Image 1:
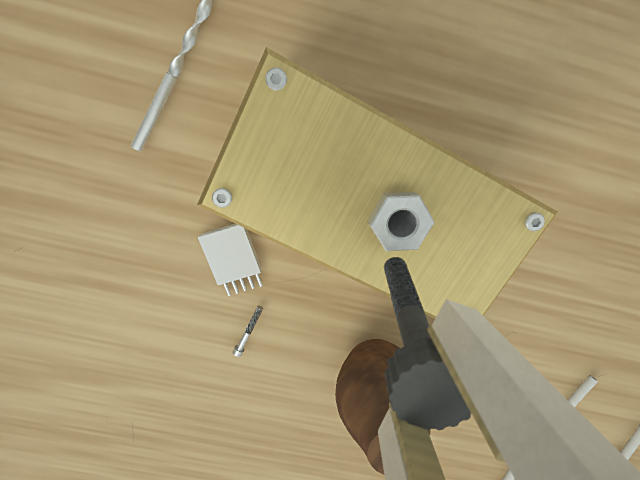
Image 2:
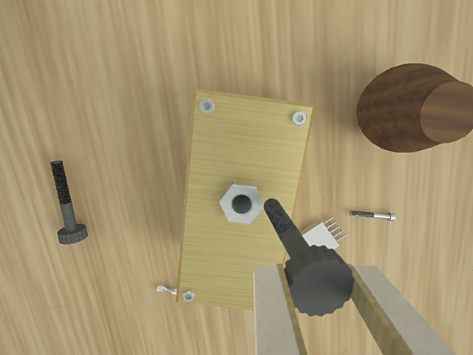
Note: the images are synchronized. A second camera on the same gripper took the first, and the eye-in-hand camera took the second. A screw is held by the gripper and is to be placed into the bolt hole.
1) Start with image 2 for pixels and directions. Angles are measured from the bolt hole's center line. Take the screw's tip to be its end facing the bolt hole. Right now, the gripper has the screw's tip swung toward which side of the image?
Left
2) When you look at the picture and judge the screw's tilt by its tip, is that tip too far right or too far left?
The tip is too far left.
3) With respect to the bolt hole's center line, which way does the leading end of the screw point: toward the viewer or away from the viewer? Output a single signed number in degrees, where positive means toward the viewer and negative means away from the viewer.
3
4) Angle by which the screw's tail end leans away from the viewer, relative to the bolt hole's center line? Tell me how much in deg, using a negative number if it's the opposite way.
3
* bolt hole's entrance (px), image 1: x=402, y=224
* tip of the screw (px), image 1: x=395, y=266
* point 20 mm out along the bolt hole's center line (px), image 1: x=425, y=249
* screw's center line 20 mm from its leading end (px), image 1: x=408, y=309
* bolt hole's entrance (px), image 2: x=241, y=205
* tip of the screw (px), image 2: x=271, y=205
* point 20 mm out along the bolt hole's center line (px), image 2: x=243, y=229
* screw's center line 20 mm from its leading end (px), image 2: x=288, y=232
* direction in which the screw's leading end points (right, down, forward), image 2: [-0.11, -0.30, 0.95]
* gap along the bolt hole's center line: 4.1 mm
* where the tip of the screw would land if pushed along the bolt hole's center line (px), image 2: x=269, y=201
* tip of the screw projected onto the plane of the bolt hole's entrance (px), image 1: x=391, y=260
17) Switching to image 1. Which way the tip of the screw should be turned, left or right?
It should be turned to the left.
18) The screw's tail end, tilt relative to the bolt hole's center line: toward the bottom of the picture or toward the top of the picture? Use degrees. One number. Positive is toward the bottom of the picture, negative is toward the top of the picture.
6
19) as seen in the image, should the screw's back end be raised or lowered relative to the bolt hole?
it should be raised.
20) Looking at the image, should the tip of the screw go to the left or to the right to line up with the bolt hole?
right
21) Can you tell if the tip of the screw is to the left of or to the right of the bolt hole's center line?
left
